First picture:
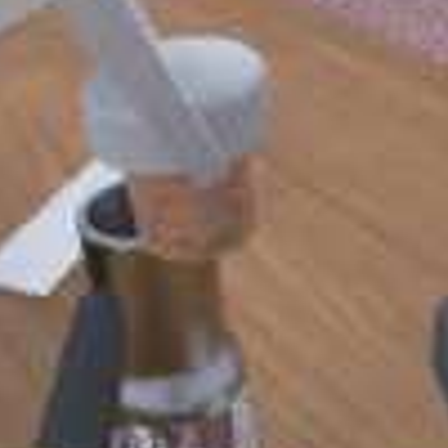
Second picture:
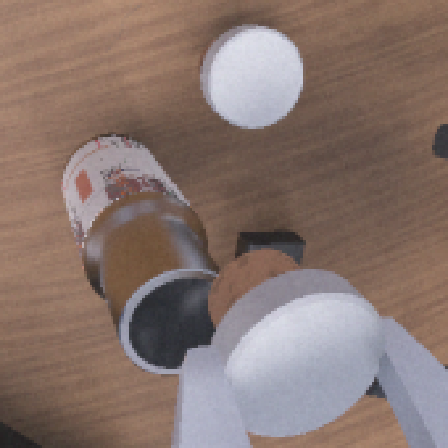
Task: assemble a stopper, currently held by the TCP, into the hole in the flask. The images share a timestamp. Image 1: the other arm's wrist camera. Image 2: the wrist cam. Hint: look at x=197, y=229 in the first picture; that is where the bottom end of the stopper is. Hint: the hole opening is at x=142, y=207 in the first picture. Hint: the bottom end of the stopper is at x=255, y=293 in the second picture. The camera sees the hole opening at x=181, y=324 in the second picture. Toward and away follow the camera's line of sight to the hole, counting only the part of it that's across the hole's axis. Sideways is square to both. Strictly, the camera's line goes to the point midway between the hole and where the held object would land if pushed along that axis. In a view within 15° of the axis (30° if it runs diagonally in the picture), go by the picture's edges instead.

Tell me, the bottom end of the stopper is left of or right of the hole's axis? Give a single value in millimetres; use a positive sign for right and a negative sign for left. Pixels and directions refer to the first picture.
8.6
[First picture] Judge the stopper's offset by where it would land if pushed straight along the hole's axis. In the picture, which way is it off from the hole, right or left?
right
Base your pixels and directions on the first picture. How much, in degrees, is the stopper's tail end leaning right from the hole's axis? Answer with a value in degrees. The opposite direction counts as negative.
-2
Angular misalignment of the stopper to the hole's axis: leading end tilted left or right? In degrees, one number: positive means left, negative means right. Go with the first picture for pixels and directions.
-2
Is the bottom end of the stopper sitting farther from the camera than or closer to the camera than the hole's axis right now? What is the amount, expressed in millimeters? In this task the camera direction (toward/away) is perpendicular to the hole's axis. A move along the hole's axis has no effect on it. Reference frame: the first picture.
closer, 12.5 mm
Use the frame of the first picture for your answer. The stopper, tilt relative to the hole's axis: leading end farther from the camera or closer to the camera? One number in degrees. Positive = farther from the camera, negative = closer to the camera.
0
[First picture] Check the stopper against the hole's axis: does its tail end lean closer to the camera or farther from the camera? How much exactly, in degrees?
0 degrees
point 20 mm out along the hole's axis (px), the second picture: x=207, y=378
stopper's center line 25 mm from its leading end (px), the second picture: x=301, y=361
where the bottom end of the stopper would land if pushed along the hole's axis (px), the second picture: x=252, y=289
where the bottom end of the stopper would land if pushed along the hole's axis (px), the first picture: x=198, y=238
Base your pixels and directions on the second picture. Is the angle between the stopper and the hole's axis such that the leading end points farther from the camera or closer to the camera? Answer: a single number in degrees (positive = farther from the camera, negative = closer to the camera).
-2
